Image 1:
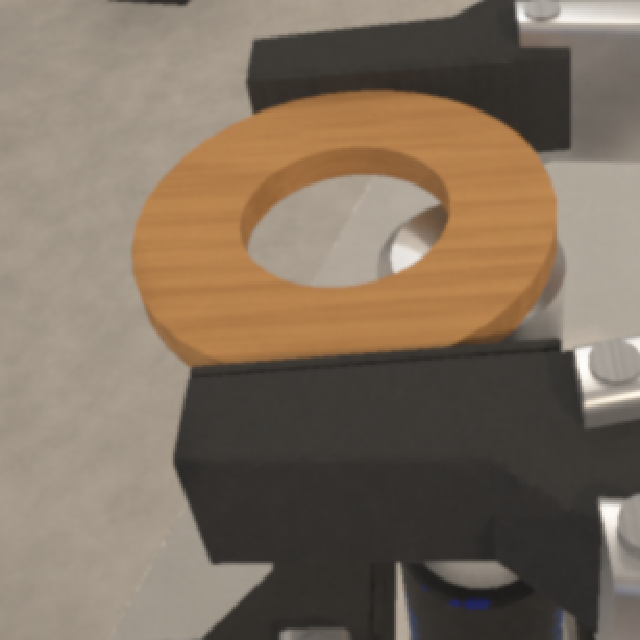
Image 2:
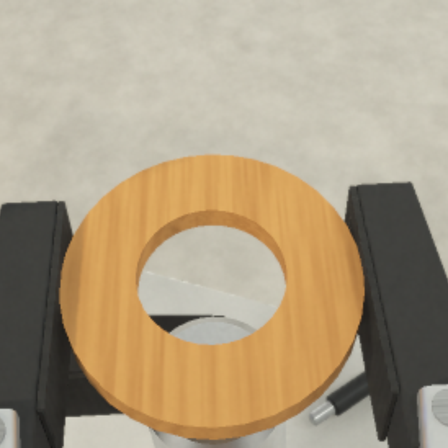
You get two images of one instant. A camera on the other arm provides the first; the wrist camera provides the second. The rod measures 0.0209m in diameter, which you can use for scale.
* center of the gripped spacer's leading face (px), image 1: x=350, y=240
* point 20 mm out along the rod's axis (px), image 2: x=203, y=311
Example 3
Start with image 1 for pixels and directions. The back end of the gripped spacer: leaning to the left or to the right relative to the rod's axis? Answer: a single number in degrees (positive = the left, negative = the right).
1
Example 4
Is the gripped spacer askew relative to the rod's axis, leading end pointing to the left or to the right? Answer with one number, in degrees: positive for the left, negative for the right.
-1
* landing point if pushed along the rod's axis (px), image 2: x=212, y=295
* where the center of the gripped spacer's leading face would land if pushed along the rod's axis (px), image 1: x=352, y=256
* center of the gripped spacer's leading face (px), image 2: x=211, y=287
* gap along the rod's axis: 2.4 mm
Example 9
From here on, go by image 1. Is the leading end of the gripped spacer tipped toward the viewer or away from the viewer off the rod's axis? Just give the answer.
toward
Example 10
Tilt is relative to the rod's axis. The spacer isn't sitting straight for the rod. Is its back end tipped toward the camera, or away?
Away
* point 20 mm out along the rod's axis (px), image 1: x=465, y=108
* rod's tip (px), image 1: x=470, y=252
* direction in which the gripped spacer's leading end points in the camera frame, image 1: [0.05, 0.78, 0.63]
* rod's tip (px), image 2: x=213, y=379
